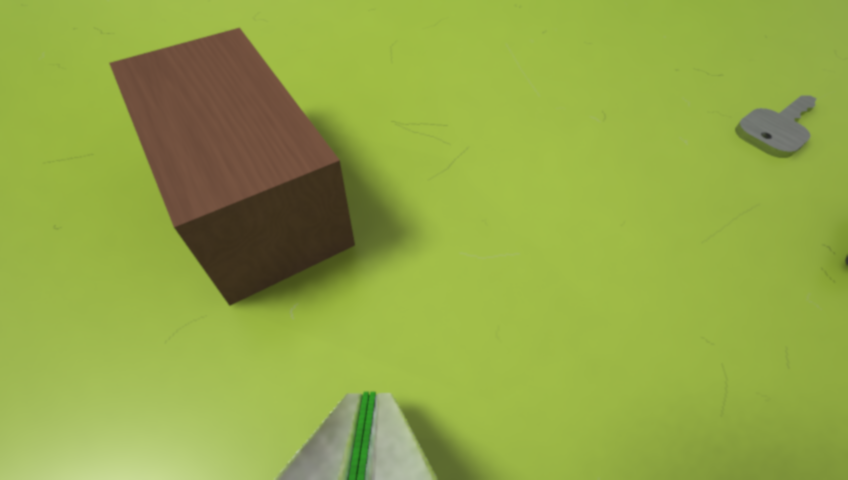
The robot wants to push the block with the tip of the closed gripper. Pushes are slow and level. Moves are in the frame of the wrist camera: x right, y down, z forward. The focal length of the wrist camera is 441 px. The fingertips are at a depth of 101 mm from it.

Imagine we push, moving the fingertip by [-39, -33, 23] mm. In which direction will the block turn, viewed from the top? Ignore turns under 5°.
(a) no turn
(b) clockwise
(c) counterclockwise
b

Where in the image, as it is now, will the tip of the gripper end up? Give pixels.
[242, 257]

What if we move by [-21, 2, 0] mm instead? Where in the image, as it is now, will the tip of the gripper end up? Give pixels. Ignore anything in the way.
[280, 411]
